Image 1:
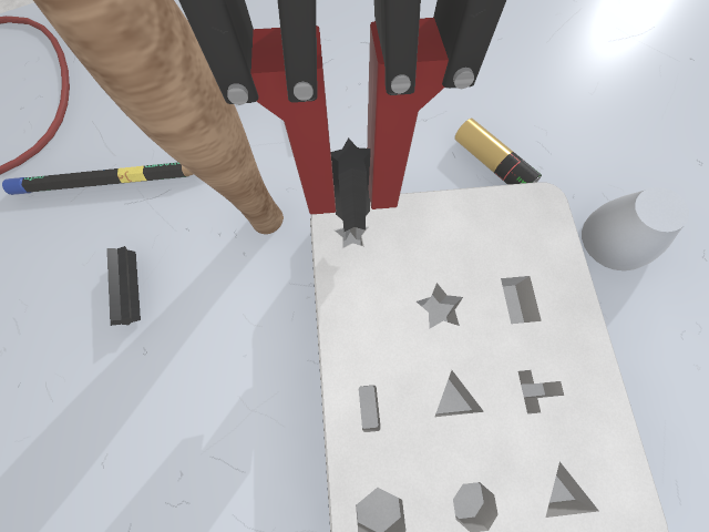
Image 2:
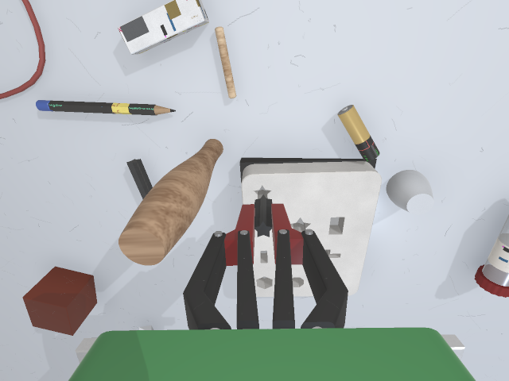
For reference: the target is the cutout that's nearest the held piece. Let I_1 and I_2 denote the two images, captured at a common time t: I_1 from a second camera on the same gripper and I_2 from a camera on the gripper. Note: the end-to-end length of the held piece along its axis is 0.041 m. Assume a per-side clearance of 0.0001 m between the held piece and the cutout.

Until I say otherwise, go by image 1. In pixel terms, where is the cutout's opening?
(351, 233)
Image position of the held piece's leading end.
(353, 218)
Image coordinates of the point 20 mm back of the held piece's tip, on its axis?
(352, 192)
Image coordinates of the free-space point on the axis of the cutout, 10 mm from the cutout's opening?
(351, 224)
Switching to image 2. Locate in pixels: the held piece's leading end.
(263, 201)
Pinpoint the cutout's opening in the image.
(262, 193)
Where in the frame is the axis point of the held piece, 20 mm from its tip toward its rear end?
(263, 214)
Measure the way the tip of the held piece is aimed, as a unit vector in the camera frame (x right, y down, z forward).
[0.03, -0.46, 0.89]
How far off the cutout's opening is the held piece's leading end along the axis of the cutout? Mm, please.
15.3 mm
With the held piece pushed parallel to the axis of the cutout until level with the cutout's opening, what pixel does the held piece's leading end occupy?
(263, 193)
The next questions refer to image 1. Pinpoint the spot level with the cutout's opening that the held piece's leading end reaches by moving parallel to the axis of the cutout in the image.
(353, 232)
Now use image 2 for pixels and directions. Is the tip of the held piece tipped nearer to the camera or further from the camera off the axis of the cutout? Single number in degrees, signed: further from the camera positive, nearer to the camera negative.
2
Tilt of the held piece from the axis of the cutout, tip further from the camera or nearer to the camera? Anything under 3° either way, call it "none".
none
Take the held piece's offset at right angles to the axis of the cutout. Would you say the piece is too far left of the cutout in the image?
No
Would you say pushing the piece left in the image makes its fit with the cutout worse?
No
